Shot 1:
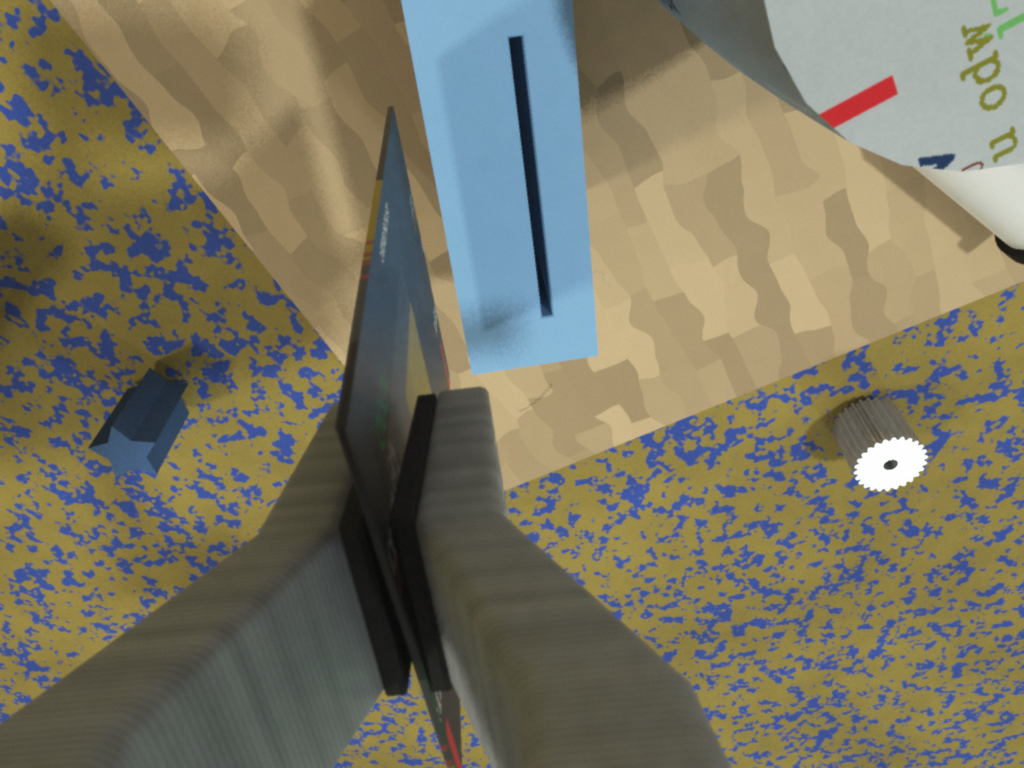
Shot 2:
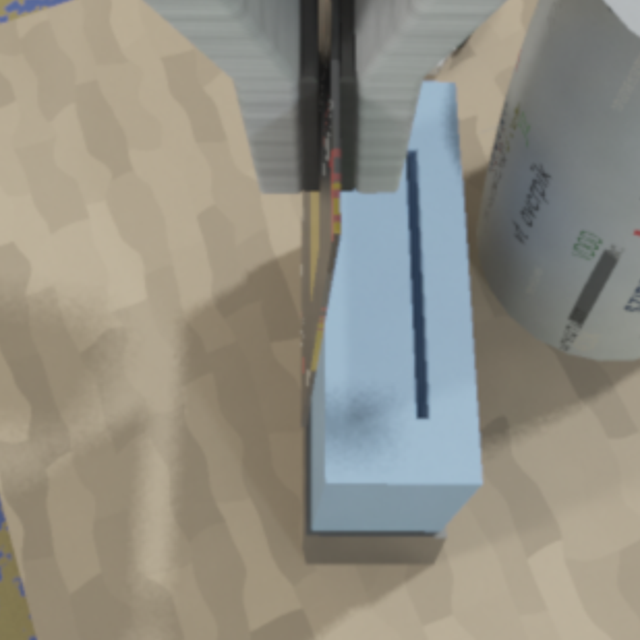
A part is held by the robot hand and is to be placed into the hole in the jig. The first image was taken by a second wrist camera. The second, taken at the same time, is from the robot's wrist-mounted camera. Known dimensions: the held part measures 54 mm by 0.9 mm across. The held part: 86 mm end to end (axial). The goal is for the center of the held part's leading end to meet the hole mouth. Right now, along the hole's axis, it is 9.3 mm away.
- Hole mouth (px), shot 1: [532, 191]
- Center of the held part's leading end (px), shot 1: [422, 254]
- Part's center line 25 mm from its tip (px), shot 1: [420, 322]
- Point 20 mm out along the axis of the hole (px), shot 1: [545, 235]
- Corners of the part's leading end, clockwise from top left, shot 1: [389, 114], [395, 113], [448, 367], [443, 368]
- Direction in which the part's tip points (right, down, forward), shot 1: [-0.08, -0.57, 0.82]
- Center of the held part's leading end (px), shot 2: [304, 281]
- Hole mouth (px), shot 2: [416, 276]
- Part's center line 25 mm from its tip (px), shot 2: [310, 227]
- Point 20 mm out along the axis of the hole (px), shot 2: [431, 236]
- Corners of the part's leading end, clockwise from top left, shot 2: [302, 157], [306, 157], [306, 419], [301, 419]
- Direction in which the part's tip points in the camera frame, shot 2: [-0.04, 0.46, 0.89]
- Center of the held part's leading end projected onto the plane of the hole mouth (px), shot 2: [301, 298]
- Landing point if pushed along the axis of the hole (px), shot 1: [422, 233]
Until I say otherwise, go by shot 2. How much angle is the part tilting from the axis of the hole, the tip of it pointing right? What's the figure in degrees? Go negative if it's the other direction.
0
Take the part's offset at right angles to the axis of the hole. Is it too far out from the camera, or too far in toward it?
Too far in toward the camera, 10.2 mm.
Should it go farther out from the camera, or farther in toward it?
Farther out from the camera, 10.2 mm.
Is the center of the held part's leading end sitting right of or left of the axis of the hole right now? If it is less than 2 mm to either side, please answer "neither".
Left
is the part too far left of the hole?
yes
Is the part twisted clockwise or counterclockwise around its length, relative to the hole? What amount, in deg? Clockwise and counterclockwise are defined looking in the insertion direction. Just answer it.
0°
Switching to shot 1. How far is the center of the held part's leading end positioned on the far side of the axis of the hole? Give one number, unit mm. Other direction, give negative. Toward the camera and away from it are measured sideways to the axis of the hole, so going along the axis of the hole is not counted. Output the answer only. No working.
5.7
